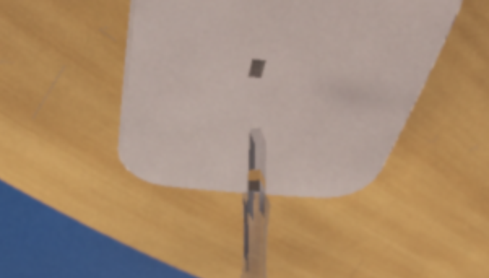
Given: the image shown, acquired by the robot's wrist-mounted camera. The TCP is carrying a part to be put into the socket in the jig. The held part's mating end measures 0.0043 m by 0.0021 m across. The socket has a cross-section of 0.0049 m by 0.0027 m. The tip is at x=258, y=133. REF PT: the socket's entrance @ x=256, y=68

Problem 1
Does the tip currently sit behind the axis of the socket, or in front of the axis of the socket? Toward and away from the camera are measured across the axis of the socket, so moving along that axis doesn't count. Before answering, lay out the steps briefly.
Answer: Tip at x=258, y=133, socket at x=256, y=68
Gap along the axis ≈ 13.7 mm
Pushed straight in, it lands at x=254, y=79
Its miss has a component of 10.9 px away from the viewer
Scale that way ≈ 3.61 px/mm
Offset = 10.9 / 3.61 = 3.0 mm
Final answer: Behind

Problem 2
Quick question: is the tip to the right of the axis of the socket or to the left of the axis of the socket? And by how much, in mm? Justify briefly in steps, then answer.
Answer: Tip at x=258, y=133, socket at x=256, y=68
Gap along the axis ≈ 13.7 mm
Pushed straight in, it lands at x=254, y=79
Its miss has a component of 2.8 px to the left
Scale that way ≈ 5.15 px/mm
Offset = 2.8 / 5.15 = 0.5 mm
Final answer: 0.5 mm left

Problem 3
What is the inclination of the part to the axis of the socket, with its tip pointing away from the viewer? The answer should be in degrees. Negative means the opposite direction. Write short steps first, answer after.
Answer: If it were straight, the part would be seen about 50° from end-on
It's seen about 58° from end-on
Its back end leans 58 - 50 = 8° away from the viewer, so its tip points toward the viewer
Final answer: -8

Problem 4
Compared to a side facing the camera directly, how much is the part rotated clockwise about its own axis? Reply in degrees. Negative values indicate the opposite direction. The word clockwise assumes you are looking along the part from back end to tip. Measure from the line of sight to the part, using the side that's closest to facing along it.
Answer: -14

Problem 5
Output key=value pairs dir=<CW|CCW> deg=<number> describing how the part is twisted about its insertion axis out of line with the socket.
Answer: dir=CCW deg=25

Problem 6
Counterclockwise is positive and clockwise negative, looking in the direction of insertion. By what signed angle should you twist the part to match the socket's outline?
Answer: -25°

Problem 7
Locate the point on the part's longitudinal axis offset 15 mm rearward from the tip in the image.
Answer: x=256, y=206

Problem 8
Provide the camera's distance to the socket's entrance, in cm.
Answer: 13.0 cm

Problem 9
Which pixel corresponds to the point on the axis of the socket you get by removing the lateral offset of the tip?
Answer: x=260, y=122
